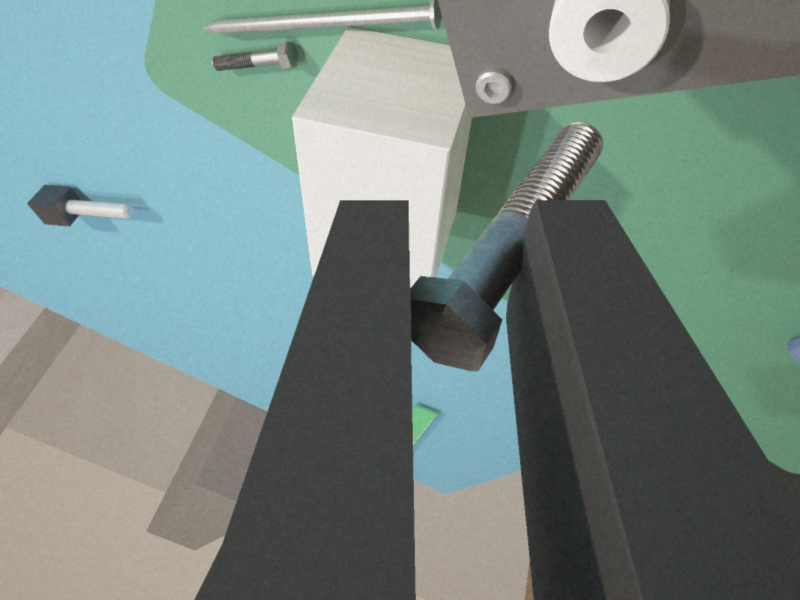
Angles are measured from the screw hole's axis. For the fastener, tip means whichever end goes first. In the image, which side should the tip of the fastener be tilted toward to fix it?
Left
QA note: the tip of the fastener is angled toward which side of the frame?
Right
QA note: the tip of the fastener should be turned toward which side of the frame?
Left
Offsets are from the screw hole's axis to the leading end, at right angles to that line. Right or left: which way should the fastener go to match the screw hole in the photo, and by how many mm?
Right, 1.5 mm
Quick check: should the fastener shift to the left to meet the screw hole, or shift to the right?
It should shift to the right.
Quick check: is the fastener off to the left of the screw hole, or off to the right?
It's off to the left.
